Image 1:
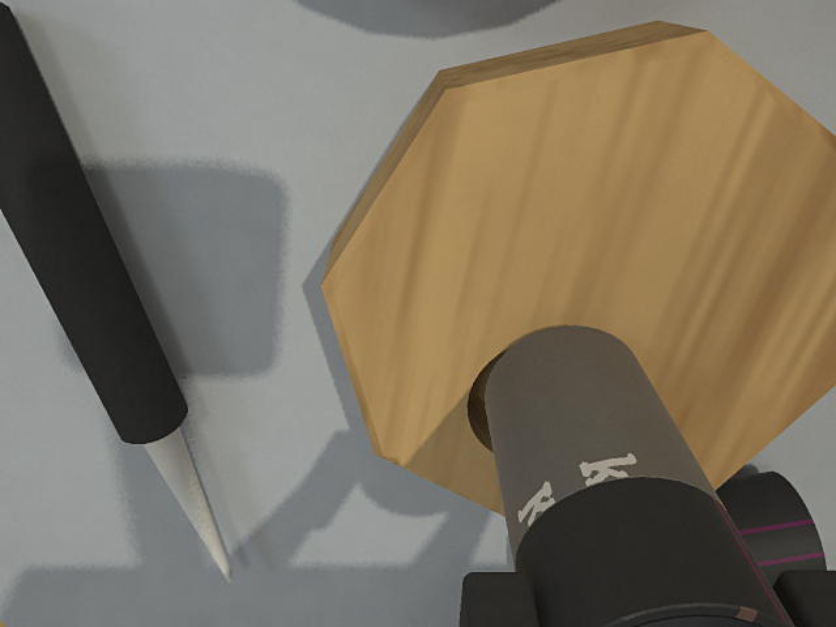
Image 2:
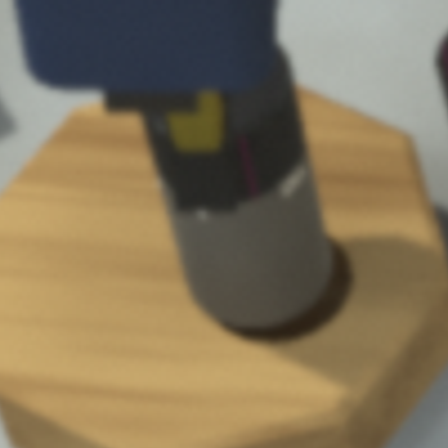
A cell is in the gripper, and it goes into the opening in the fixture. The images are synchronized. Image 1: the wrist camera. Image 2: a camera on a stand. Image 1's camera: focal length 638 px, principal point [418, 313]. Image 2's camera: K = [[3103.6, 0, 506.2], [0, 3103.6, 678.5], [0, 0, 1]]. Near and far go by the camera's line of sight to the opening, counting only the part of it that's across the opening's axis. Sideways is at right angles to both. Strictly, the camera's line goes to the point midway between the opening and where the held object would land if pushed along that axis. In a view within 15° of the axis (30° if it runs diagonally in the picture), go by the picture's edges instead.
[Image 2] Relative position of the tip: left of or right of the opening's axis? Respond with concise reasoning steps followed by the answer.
Tip at [258, 269], opening at [277, 282]
Gap along the axis ≈ 1.1 mm
Pushed straight in, it lands at [259, 273]
Its miss has a component of 15.5 px left
Scale that way ≈ 5.68 px/mm
Offset = 15.5 / 5.68 = 2.7 mm
Final answer: left
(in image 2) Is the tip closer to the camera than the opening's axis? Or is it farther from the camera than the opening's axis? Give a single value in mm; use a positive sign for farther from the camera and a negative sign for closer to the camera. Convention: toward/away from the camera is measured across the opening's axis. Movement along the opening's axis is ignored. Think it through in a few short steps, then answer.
Image 2: tip at [258, 269], opening at [277, 282]
Image 1: tip at [562, 392], opening at [546, 404]
Let g be the gap along the axis, d the offset away from image 2's camera, and s the offset to the right in image 2
s ≈ -2.7 mm
In image 2 it looks 2.9 mm out along the axis: 0.62 g + 0.78 d = 2.9
In image 1 it looks 3.2 mm across the axis (right is positive): 0.99 d - 0.13 s = 3.2
Solving: g = 1.1 mm, d = 2.9 mm
Final answer: 2.9
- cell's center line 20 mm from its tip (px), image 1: [594, 477]
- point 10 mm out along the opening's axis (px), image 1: [558, 443]
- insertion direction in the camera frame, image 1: [-0.02, -0.48, 0.88]
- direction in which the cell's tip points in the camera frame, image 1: [-0.02, -0.48, 0.88]
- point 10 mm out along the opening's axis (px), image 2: [269, 247]
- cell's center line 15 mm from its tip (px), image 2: [245, 215]
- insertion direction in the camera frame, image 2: [0.08, 0.50, 0.86]
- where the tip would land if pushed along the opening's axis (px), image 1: [561, 388]
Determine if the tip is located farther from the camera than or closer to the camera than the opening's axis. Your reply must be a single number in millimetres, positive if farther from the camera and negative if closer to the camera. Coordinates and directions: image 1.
-2.2
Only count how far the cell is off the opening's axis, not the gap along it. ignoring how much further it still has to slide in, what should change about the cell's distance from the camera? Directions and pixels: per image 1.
make it farther
